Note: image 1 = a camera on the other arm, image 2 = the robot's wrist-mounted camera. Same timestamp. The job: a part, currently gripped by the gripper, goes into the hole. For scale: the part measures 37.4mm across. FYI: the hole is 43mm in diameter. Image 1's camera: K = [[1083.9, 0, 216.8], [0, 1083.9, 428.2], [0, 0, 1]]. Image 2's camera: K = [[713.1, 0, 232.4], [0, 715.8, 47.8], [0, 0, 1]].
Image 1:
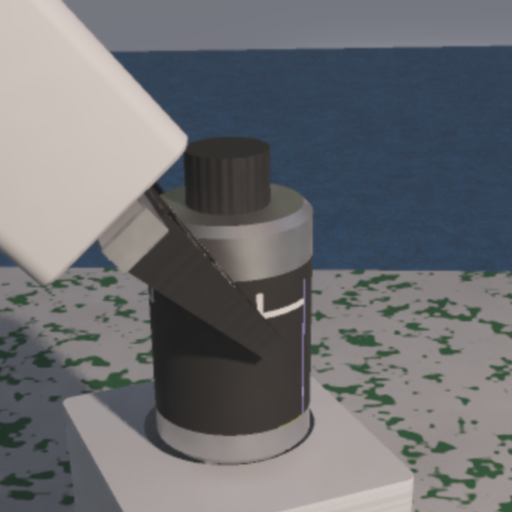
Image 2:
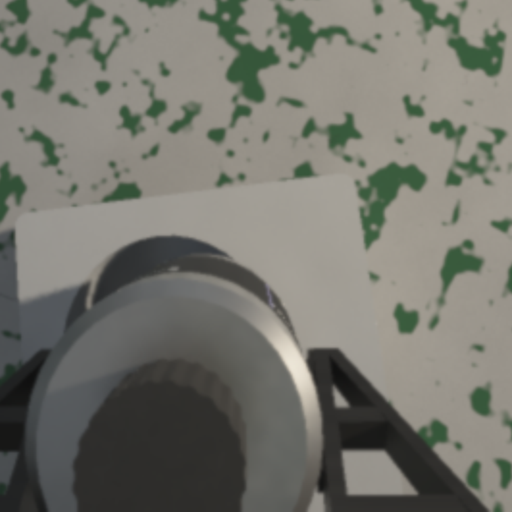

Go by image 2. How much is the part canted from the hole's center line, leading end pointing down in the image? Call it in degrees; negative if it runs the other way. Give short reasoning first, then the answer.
Leading end at (202, 350)
50 mm back along its center line: (177, 423)
If it were straight, that would be at (177, 426)
The difference has a component of 3.5 px up in the image
At about 8.27 px/mm, that's 3.5 / 8.27 = 0.4 mm
Its tail end leans asin(0.4 / 50) = 0° that way
Answer: 0
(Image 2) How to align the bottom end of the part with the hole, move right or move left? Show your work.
Leading end at (202, 350), hole at (167, 344)
Gap along the axis ≈ 1.8 mm
Pushed straight in, it lands at (202, 348)
Its miss has a component of 35.4 px right
Scale that way ≈ 4.91 px/mm
Offset = 35.4 / 4.91 = 7.2 mm
Answer: Left
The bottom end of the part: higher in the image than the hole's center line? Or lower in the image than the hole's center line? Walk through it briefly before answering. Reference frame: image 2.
Leading end at (202, 350), hole at (167, 344)
Gap along the axis ≈ 1.8 mm
Pushed straight in, it lands at (202, 348)
Its miss has a component of 3.7 px down in the image
Scale that way ≈ 5.26 px/mm
Offset = 3.7 / 5.26 = 0.7 mm
Answer: Lower
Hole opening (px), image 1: (229, 421)
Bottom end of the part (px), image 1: (233, 428)
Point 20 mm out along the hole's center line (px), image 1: (226, 349)
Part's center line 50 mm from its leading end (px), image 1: (228, 232)
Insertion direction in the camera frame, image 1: [0.04, 0.87, 0.49]
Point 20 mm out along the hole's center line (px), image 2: (154, 366)
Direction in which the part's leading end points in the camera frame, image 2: [0.02, 0.22, 0.98]
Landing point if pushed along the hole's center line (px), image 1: (233, 435)
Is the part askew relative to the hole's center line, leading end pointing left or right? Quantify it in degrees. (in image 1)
0°
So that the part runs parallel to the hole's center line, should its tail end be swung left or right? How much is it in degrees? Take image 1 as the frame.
0°
